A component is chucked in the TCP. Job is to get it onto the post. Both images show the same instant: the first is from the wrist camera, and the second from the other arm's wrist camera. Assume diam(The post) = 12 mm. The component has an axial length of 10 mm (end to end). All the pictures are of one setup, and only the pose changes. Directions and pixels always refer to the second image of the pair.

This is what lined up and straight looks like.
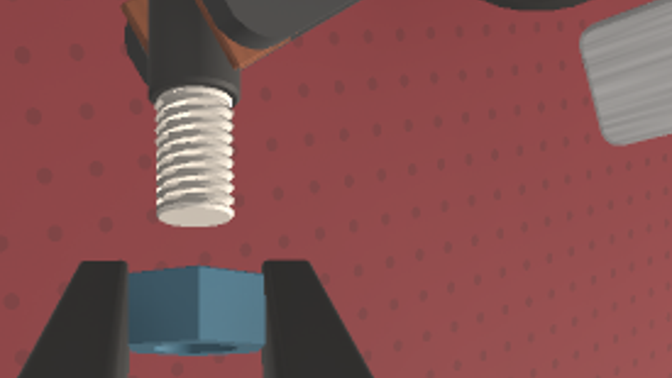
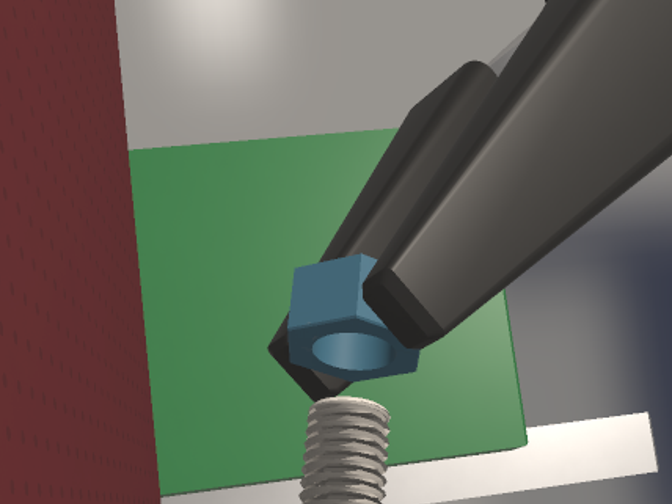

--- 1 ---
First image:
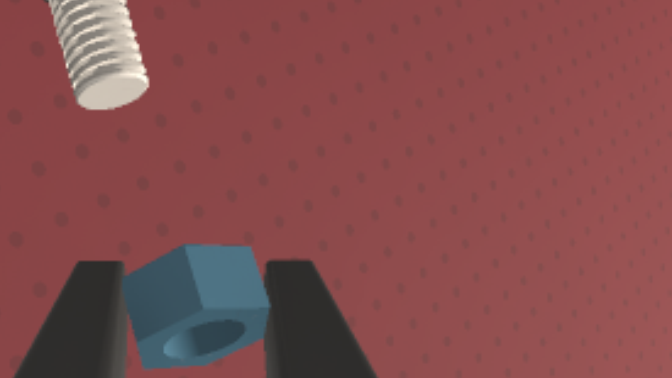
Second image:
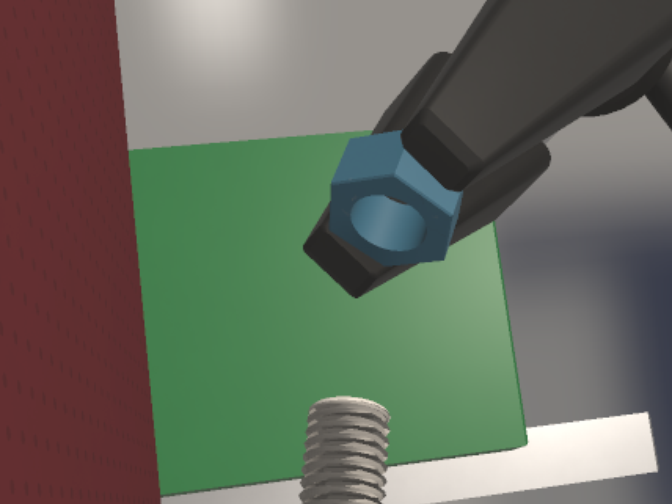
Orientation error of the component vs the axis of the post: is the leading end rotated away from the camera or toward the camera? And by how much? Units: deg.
toward, 8°
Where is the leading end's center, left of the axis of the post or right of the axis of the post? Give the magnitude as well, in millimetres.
right, 3.7 mm
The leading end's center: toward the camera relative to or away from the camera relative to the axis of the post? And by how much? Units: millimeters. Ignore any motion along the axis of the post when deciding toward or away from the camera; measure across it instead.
toward, 1.6 mm
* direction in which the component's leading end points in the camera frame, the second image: [-0.23, 0.78, -0.58]

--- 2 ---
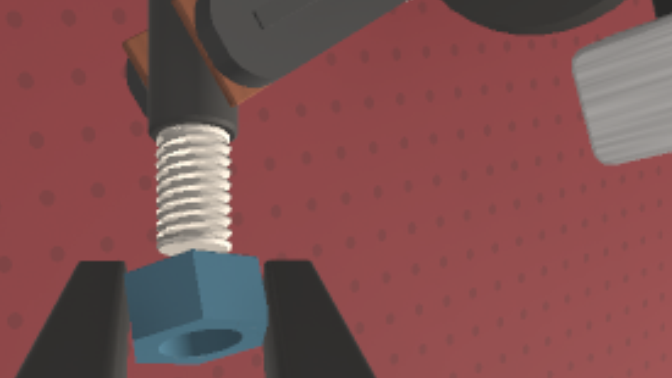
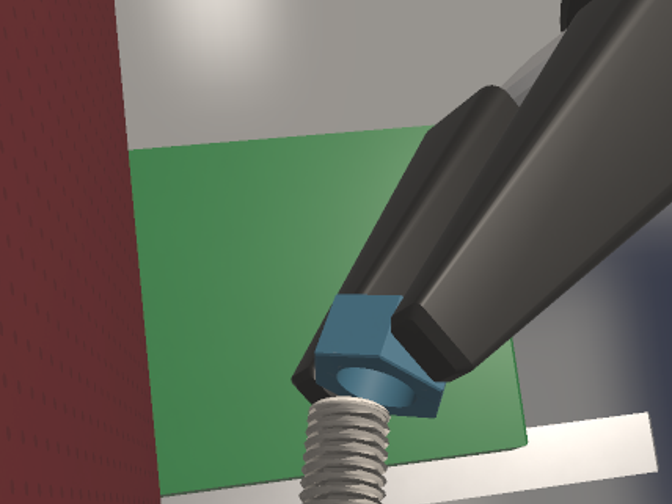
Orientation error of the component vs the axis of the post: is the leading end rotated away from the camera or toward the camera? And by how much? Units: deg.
away, 2°
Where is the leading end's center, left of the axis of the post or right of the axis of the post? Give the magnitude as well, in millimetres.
right, 3.7 mm
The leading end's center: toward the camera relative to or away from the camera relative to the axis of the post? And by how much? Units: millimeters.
away, 3.0 mm
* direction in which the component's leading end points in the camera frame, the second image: [-0.26, 0.86, -0.44]
